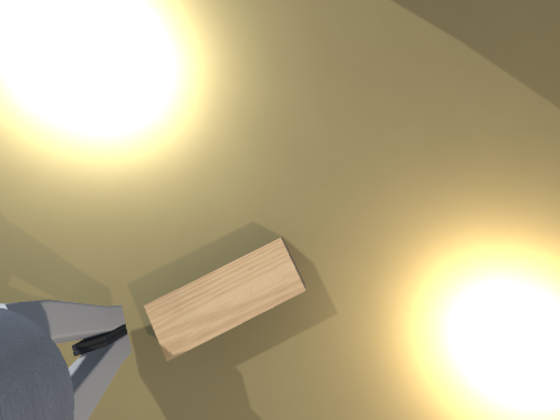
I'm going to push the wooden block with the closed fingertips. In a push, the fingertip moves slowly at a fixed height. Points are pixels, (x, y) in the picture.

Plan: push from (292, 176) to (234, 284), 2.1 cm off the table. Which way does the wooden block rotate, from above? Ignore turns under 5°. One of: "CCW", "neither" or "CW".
CW
